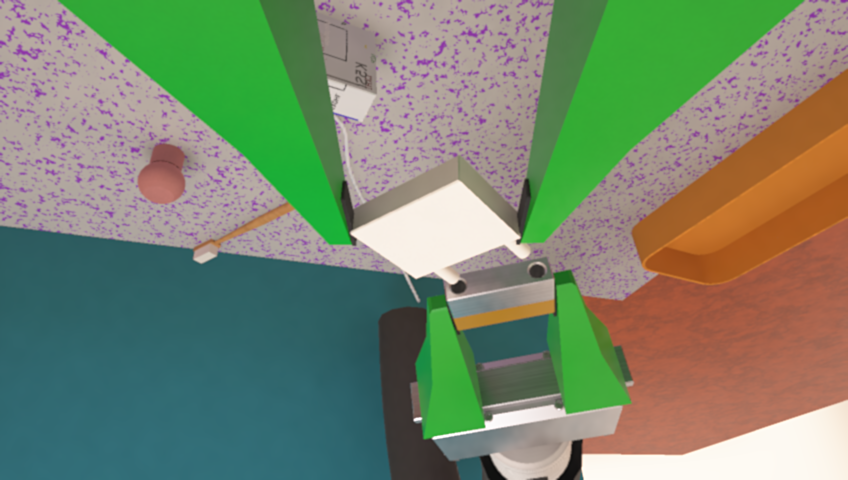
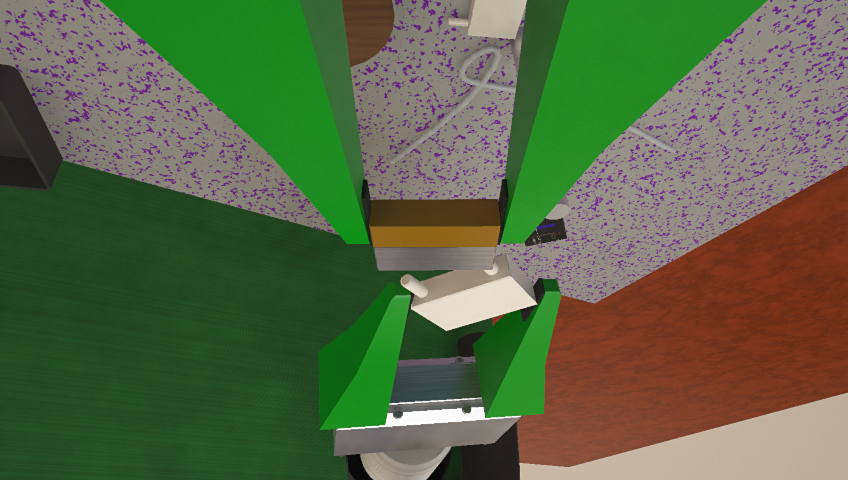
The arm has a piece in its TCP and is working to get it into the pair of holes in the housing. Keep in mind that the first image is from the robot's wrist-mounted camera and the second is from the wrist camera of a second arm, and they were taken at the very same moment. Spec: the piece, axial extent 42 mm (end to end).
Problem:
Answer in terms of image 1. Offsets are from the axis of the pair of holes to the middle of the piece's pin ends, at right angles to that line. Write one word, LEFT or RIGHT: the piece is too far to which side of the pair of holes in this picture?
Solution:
LEFT
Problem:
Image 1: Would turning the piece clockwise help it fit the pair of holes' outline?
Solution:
No.
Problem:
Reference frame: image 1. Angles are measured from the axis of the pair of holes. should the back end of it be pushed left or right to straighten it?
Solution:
right
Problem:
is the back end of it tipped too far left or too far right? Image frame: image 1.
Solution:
left
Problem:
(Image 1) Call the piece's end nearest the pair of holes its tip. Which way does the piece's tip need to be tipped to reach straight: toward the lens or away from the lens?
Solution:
Away from the lens, by 5.9°.
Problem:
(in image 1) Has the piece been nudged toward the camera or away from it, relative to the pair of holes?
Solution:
Away from it
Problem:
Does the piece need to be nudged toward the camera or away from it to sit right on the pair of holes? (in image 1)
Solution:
Toward it
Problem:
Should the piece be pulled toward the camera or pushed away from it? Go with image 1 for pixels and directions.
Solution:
pulled
